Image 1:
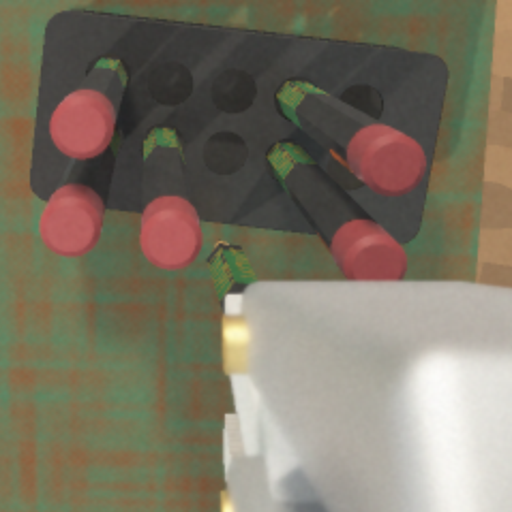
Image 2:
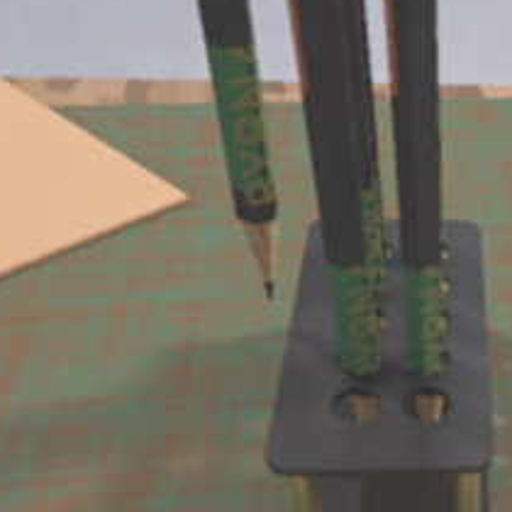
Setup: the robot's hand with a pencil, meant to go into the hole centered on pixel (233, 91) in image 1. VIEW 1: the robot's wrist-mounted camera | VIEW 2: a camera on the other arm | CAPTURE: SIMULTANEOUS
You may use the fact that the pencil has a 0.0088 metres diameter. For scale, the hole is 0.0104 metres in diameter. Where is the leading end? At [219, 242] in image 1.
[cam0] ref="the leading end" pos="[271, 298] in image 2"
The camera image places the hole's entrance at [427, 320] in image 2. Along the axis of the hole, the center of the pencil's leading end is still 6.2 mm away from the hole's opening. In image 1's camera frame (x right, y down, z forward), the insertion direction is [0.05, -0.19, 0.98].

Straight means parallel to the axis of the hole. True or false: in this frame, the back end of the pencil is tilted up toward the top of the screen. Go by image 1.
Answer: True
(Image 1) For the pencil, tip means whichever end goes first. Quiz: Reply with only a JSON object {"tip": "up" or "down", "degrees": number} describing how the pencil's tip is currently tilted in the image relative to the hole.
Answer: {"tip": "down", "degrees": 3}
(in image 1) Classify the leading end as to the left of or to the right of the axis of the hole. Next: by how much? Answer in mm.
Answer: left, 2.9 mm
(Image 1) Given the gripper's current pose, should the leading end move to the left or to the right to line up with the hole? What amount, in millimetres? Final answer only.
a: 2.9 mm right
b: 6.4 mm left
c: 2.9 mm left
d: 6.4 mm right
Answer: a
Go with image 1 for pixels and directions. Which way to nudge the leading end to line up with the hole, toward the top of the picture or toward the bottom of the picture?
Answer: up
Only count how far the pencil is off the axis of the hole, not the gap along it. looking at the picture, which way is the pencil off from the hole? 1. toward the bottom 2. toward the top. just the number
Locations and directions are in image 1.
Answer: 1
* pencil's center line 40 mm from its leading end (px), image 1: [237, 286]
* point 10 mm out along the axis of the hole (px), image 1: [237, 96]
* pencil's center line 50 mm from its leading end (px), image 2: [232, 57]
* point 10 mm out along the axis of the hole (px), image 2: [425, 282]
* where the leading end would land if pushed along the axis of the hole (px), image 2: [276, 321]
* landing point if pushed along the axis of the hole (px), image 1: [217, 235]
